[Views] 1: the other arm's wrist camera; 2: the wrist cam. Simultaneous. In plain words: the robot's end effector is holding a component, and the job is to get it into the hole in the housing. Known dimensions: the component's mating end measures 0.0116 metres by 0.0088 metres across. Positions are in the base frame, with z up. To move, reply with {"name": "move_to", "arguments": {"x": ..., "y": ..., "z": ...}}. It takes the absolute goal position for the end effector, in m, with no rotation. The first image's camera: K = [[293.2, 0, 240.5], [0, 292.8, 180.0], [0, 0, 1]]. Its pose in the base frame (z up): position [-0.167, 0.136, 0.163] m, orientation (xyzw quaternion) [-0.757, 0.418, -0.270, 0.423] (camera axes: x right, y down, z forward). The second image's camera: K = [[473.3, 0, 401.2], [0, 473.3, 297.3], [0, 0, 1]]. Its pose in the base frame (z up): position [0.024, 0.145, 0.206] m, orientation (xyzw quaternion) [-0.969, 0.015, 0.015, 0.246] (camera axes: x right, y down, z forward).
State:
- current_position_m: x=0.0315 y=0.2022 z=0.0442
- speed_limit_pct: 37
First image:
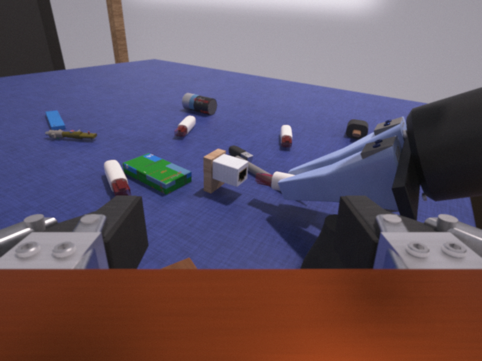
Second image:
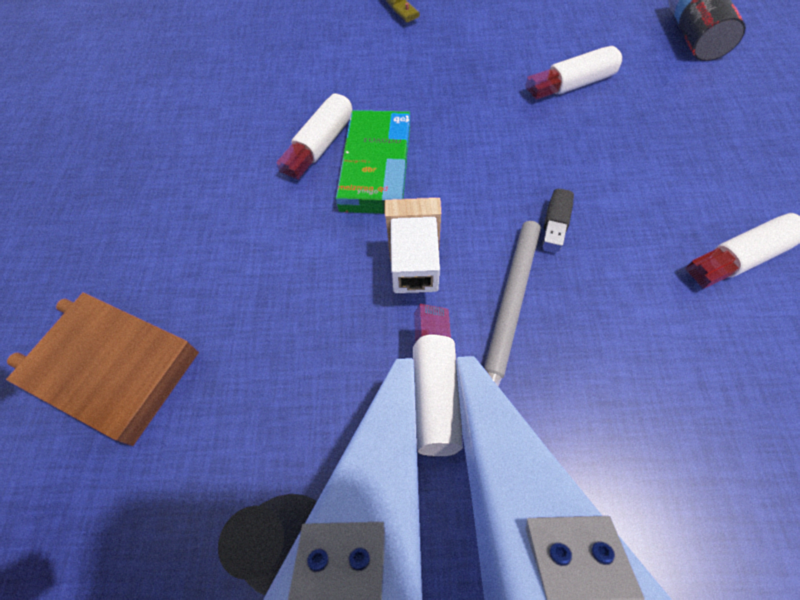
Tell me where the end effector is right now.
x=0.0315 y=0.2022 z=0.0442
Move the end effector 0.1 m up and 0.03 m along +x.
{"name": "move_to", "arguments": {"x": 0.0615, "y": 0.2022, "z": 0.1442}}
